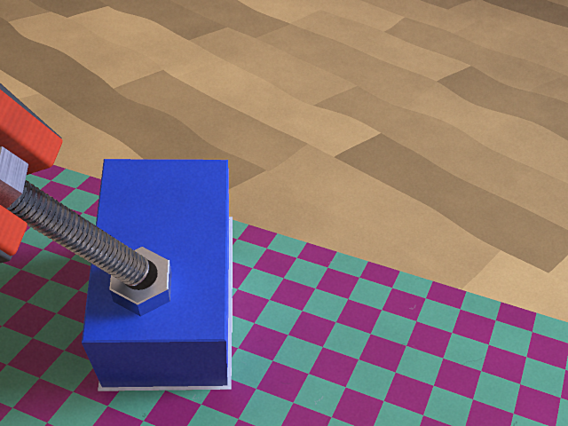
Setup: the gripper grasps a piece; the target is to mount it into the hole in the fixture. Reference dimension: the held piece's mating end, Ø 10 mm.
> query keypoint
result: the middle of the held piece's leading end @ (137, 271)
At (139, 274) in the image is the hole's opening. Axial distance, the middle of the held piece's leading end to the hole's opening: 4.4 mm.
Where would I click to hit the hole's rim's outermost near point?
(143, 289)

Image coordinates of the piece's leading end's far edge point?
(135, 259)

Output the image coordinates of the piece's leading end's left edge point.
(125, 280)

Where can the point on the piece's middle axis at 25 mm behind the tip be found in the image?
(79, 235)

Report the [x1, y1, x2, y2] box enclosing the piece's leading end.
[124, 257, 149, 286]

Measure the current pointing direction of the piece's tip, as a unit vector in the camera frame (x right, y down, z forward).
[0.50, 0.46, 0.73]

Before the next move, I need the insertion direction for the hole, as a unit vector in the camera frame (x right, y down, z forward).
[-0.05, 0.53, 0.84]

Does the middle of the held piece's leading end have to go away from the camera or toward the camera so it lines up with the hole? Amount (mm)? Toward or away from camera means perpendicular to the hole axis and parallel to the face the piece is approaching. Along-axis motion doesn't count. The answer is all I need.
1.4 mm away

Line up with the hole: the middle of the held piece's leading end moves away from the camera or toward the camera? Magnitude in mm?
1.4 mm away

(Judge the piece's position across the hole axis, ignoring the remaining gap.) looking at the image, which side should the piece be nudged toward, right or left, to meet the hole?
right

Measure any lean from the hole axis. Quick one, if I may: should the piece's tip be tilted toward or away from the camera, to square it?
Away

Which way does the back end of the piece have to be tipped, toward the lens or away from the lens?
Toward the lens
